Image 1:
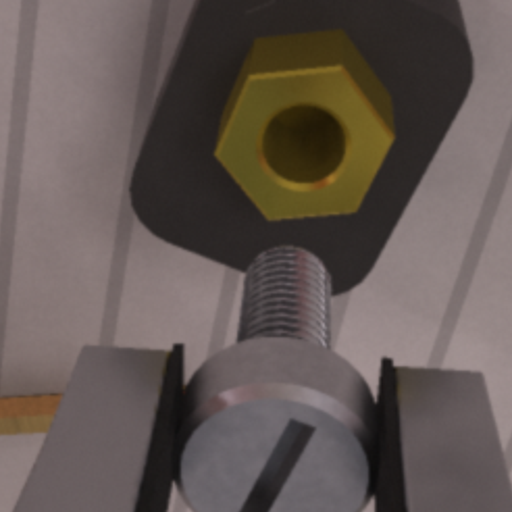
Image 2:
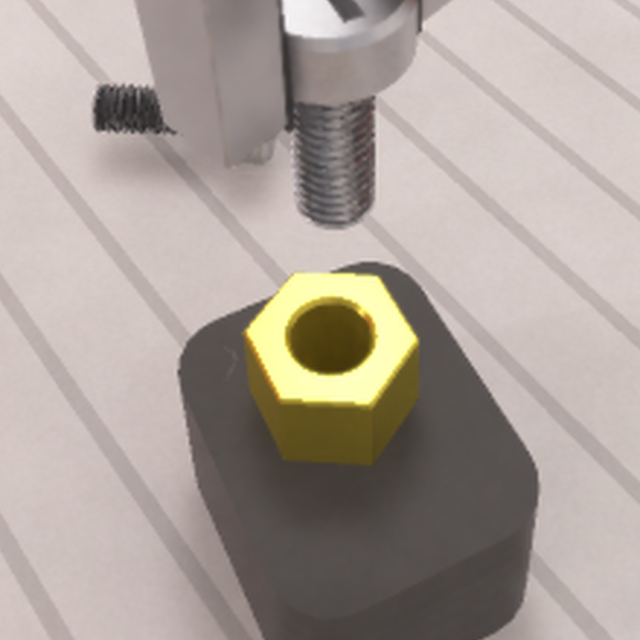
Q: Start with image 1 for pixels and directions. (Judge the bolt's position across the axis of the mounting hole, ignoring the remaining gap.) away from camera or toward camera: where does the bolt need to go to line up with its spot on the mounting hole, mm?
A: toward camera, 2.2 mm
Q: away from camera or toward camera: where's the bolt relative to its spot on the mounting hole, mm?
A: away from camera, 2.2 mm
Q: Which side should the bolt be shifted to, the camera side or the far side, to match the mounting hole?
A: The camera side, 2.2 mm.
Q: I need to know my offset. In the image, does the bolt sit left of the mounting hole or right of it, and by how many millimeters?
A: Left of it, 0.8 mm
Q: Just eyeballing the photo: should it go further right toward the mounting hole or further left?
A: It should go further right.
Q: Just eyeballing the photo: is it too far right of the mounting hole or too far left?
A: It's too far left.
